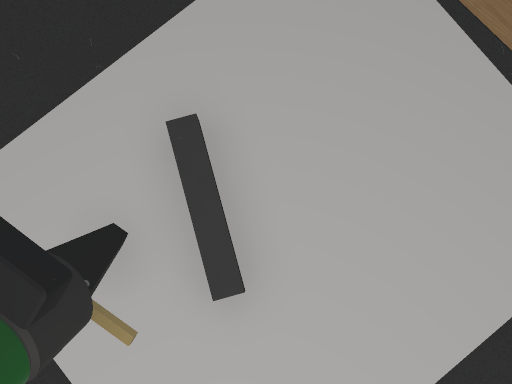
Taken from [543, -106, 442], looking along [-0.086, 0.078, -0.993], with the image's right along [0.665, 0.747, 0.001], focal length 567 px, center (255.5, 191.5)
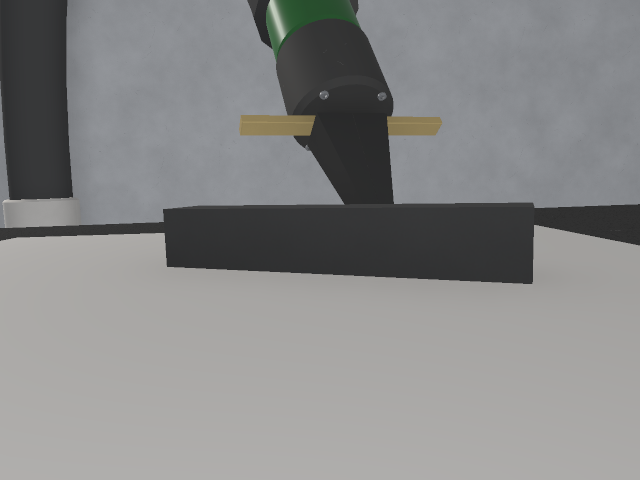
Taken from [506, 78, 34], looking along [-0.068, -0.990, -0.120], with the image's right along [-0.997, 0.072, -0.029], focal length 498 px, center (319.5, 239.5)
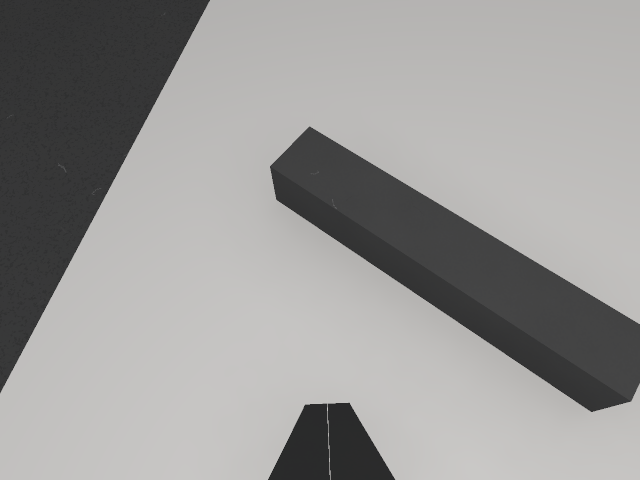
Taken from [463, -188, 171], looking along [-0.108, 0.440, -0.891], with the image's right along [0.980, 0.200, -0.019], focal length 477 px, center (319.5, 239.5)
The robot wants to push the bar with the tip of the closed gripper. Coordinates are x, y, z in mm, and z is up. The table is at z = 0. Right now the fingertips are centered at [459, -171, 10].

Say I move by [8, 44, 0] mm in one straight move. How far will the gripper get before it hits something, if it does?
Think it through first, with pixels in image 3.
Path of the gripper's tip: [327, 420] to [373, 297]
Height above the table: 10 mm to 10 mm
Nothing is in the way.
Answer: All the way
